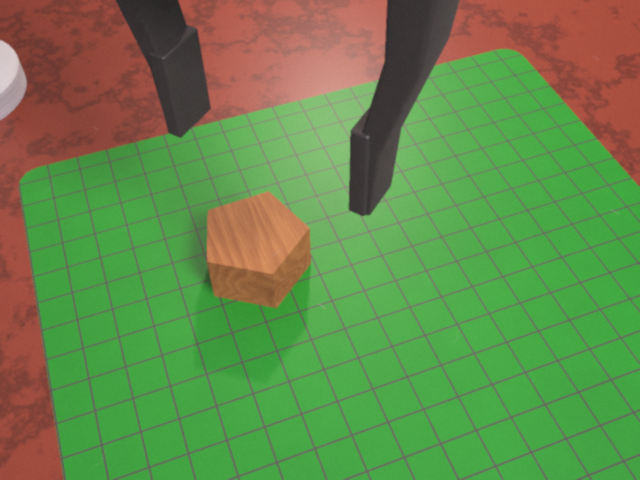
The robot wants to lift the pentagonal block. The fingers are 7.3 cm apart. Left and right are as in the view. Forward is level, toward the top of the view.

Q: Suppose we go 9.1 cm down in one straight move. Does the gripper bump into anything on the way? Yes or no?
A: No
